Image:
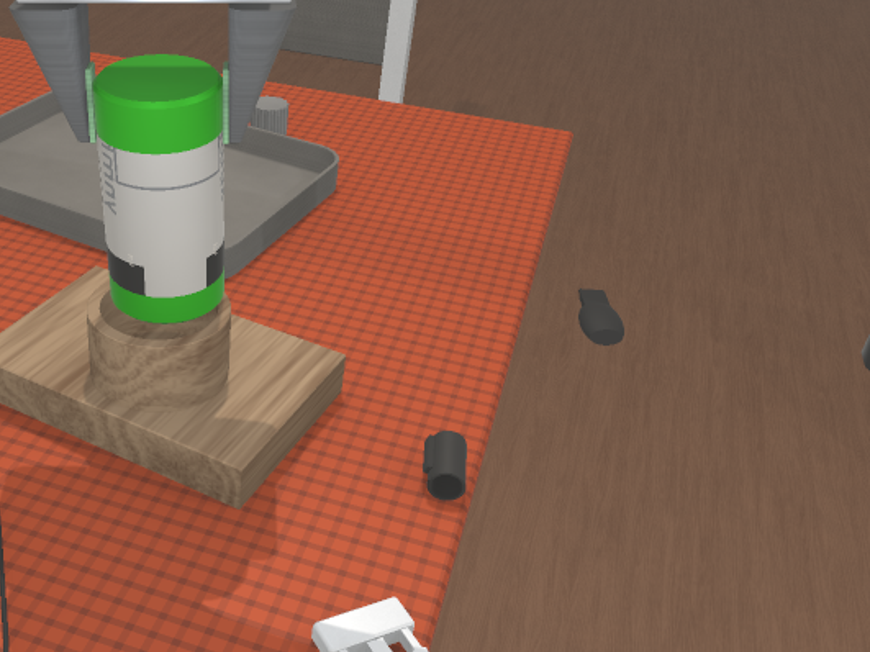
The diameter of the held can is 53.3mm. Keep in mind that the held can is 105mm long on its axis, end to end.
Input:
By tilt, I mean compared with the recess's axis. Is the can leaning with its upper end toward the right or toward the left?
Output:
Its upper end is leaning toward the left.
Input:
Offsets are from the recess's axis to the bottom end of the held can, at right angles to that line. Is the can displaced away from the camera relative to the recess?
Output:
Yes
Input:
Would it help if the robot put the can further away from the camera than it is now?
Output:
No
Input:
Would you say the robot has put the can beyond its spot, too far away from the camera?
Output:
Yes
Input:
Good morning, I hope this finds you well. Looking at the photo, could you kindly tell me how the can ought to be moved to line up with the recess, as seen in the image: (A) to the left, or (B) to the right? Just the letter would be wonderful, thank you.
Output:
A
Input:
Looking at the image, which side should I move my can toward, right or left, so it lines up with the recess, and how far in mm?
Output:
Left, 4 mm
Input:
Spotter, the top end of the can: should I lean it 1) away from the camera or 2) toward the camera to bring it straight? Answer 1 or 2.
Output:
1
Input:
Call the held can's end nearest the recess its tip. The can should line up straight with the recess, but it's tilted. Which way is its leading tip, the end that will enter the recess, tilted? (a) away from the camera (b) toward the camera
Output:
a
